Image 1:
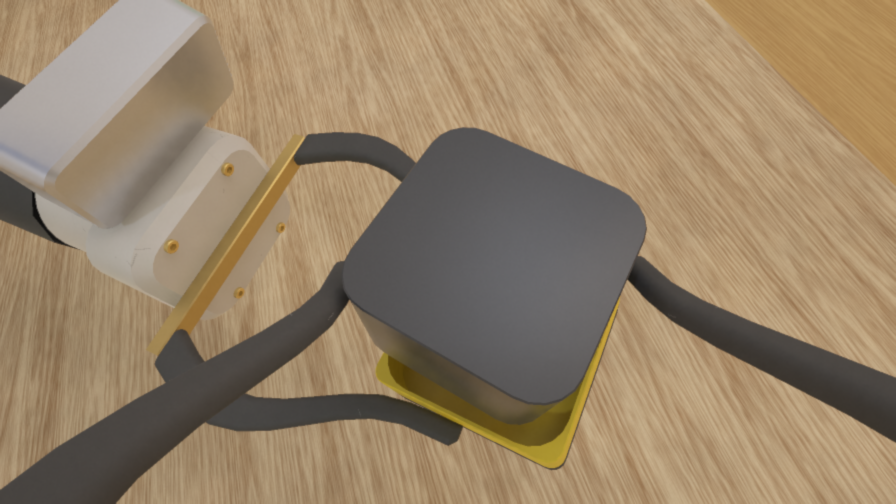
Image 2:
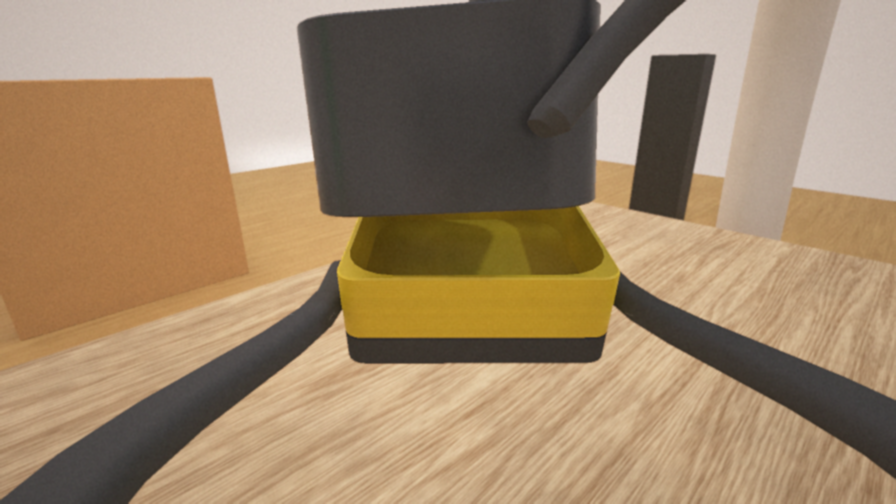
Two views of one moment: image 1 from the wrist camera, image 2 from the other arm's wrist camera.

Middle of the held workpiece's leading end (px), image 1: (486, 299)
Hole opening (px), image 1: (496, 324)
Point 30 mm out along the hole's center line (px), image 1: (478, 282)
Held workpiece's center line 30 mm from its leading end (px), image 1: (495, 255)
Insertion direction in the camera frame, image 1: [0.25, 0.49, 0.84]
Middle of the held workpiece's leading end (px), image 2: (459, 192)
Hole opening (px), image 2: (472, 216)
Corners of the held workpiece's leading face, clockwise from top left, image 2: (304, 219), (373, 184), (558, 175), (607, 207)
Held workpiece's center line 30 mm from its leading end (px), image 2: (453, 63)
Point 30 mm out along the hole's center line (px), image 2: (475, 98)
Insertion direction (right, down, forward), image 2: [0.00, 0.87, 0.49]
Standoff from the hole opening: 8.2 mm
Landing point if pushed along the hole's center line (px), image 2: (459, 222)
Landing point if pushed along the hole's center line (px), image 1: (491, 310)

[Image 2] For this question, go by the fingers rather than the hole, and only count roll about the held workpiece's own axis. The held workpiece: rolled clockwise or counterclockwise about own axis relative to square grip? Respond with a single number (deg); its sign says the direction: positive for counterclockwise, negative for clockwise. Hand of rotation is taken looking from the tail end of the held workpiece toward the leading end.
-31

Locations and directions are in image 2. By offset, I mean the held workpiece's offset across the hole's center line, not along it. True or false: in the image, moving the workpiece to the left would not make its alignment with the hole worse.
False

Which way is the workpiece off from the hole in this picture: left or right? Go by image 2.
left

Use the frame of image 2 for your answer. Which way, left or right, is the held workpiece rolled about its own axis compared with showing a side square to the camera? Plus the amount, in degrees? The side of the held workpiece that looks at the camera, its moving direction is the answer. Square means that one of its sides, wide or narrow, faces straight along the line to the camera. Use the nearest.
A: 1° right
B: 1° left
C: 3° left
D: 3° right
C

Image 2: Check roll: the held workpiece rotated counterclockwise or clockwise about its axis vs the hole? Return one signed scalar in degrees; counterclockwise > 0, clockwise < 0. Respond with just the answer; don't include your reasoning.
-4

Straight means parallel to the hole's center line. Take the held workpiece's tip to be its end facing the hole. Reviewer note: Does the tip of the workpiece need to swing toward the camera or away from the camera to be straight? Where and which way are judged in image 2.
The tip needs to swing 14° away from the camera.

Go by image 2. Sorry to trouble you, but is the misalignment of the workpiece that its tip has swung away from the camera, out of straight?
No

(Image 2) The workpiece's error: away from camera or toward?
Toward the camera.

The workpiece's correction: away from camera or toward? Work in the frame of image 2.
Away from the camera.

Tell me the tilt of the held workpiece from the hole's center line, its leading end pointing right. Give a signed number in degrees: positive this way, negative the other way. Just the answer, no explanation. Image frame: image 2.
4

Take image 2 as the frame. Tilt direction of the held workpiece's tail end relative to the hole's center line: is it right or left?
Left

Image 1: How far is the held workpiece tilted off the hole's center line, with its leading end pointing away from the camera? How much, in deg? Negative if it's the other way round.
8

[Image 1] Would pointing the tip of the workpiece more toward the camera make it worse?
No
